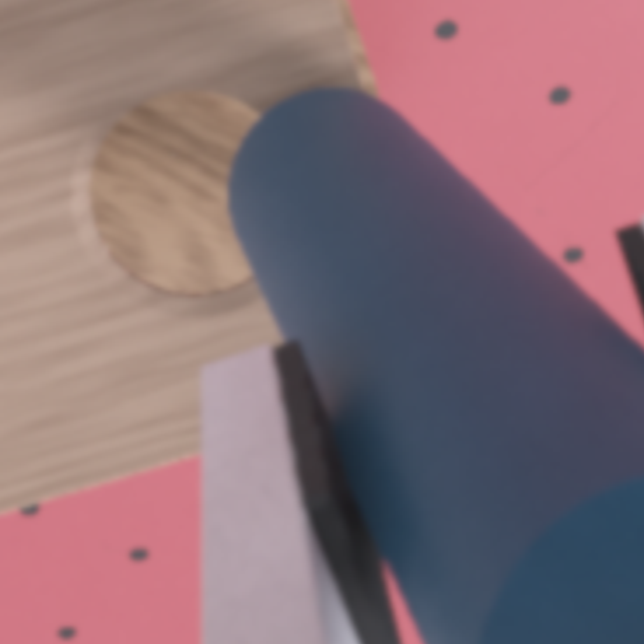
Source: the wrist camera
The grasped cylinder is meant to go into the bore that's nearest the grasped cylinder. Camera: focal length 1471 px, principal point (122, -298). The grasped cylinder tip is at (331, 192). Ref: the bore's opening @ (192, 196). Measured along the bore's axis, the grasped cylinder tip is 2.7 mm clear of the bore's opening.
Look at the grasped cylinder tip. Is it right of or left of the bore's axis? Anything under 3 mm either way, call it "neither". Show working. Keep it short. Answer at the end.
Tip at (331, 192), bore at (192, 196)
Gap along the axis ≈ 2.7 mm
Pushed straight in, it lands at (329, 184)
Its miss has a component of 136.9 px right
Scale that way ≈ 8.71 px/mm
Offset = 136.9 / 8.71 = 15.7 mm
Final answer: Right
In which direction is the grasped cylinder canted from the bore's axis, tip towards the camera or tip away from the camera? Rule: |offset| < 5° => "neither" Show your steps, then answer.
Tip at (331, 192)
50 mm back along its center line: (470, 388)
If it were straight, that would be at (389, 418)
The difference has a component of 18.6 px towards the camera
At about 12.56 px/mm, that's 18.6 / 12.56 = 1.5 mm
Its rear end leans asin(1.5 / 50) = 2° that way, so its tip points away from the camera
Final answer: neither
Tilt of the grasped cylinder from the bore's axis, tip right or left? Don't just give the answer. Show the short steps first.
Tip at (331, 192)
50 mm back along its center line: (470, 388)
If it were straight, that would be at (389, 418)
The difference has a component of 84.7 px right
At about 12.76 px/mm, that's 84.7 / 12.76 = 6.6 mm
Its rear end leans asin(6.6 / 50) = 8° that way, so its tip points left
Final answer: Left
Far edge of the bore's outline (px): (205, 299)
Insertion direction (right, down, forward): [0.05, -0.02, 1.00]
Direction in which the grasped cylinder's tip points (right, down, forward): [-0.08, 0.02, 1.00]
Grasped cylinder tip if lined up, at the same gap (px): (192, 205)
